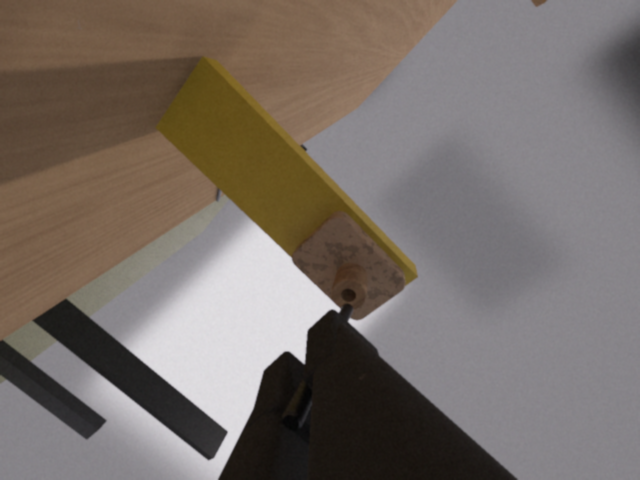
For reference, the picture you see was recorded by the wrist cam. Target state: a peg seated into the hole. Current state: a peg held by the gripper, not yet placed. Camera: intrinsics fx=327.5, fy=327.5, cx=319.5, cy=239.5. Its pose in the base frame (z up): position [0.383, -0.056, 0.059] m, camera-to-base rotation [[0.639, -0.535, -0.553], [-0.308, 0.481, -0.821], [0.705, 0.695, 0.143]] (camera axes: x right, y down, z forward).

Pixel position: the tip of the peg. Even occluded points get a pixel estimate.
(347, 308)
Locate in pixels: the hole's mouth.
(348, 295)
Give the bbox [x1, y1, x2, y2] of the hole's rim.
[340, 288, 356, 302]
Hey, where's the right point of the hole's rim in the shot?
(356, 296)
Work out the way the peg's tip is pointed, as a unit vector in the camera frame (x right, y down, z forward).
[0.27, -0.17, 0.95]
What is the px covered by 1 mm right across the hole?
2.8
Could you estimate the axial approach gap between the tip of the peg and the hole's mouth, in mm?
7.8
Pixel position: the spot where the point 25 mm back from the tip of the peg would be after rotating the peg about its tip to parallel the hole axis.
(338, 359)
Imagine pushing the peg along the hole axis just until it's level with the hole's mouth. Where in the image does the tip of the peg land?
(349, 296)
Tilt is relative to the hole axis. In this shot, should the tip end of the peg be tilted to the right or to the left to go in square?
It should be tilted to the left.
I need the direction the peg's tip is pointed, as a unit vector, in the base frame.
[-0.26, -0.94, 0.20]
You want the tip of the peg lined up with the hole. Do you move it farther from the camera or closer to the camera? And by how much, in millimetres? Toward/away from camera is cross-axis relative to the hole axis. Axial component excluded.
0.3 mm closer
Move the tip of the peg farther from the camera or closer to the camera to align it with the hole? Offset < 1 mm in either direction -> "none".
none
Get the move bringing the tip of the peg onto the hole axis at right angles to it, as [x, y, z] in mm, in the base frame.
[-0.1, 0.0, -0.6]
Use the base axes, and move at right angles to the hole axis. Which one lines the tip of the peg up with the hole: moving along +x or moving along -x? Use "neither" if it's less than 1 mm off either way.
neither
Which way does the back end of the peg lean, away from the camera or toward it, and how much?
Toward the camera, 10 degrees.
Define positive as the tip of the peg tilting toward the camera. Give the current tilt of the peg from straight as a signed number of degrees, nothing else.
-10
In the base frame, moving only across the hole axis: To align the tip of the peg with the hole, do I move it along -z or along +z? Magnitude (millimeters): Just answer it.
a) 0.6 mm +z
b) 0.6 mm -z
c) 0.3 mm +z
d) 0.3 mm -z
b
